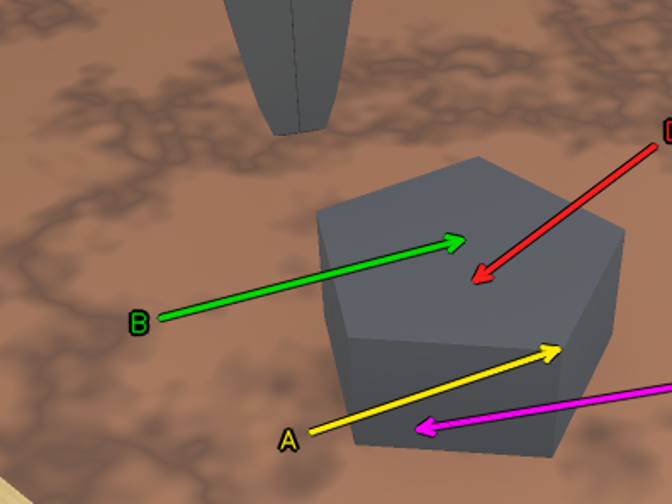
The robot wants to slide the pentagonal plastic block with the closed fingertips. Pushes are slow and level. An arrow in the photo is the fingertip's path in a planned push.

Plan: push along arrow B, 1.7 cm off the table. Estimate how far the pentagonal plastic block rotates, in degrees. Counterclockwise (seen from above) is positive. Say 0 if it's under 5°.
-32
